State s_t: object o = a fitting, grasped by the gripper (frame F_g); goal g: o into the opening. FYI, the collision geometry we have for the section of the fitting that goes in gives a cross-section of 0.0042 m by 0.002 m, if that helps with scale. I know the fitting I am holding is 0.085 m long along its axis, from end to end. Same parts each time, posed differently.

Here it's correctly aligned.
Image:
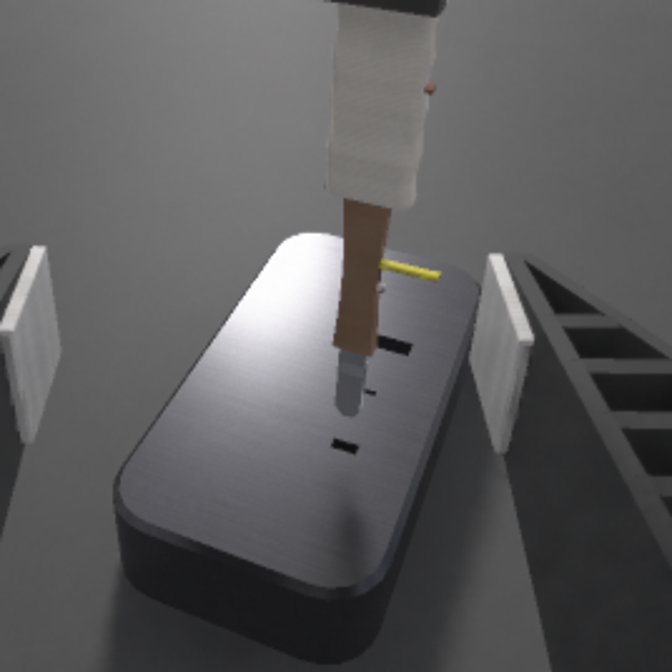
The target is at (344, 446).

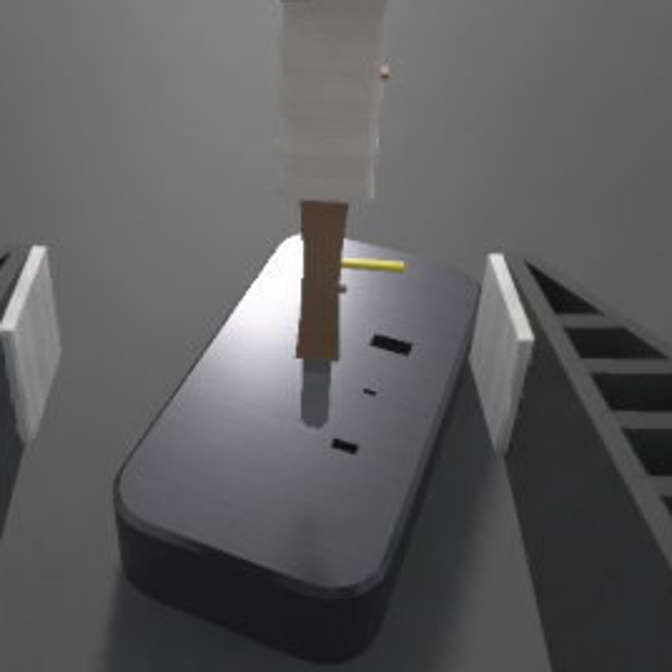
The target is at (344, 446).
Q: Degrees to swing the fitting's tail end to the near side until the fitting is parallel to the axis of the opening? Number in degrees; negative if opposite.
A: 1
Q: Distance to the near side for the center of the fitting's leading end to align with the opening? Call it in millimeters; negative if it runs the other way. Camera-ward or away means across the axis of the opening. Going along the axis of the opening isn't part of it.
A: -6.8
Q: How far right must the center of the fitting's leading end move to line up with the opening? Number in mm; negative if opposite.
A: 5.2
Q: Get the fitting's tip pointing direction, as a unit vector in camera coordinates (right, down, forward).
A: [0.01, 0.82, 0.58]

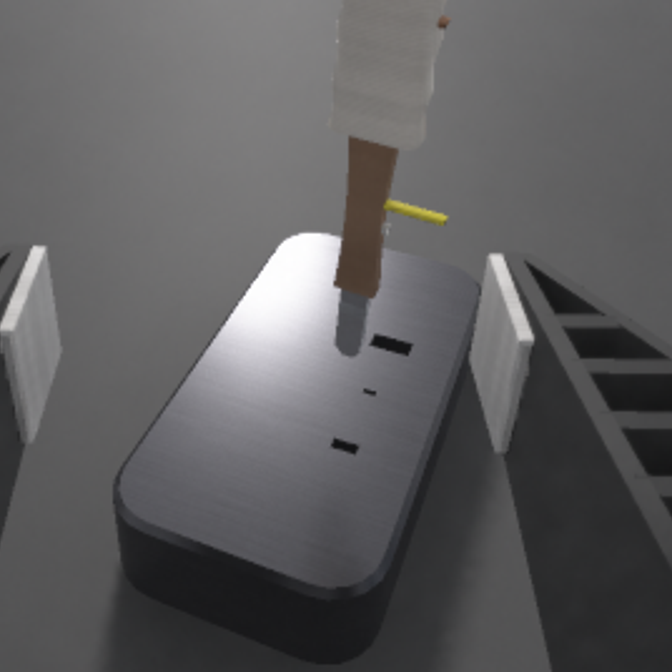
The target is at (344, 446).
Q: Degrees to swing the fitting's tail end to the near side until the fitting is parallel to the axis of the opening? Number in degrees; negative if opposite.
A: -5
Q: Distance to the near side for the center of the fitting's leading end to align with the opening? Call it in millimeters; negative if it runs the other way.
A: 3.6
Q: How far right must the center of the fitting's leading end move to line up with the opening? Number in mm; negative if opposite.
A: 0.9
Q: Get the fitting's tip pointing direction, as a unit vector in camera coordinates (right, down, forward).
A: [-0.01, 0.75, 0.66]
